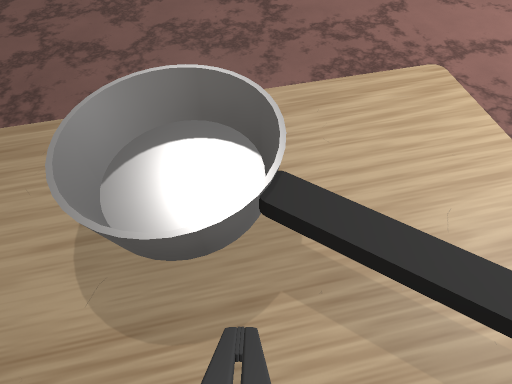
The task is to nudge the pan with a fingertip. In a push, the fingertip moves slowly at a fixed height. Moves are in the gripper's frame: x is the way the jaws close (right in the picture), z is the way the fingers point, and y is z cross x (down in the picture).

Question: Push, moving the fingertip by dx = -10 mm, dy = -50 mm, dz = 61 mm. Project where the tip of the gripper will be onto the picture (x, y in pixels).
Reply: (228, 191)

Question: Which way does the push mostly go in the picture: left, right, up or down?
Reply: up

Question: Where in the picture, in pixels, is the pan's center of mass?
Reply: (193, 171)

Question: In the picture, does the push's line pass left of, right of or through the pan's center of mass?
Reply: Right of it

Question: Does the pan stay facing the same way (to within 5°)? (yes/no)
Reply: no

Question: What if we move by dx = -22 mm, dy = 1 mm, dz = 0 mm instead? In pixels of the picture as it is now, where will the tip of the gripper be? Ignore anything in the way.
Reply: (194, 331)

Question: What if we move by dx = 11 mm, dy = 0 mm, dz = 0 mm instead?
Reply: (263, 330)

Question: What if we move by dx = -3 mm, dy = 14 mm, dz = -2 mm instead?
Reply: (235, 358)

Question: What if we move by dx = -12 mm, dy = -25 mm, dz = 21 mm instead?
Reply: (218, 259)
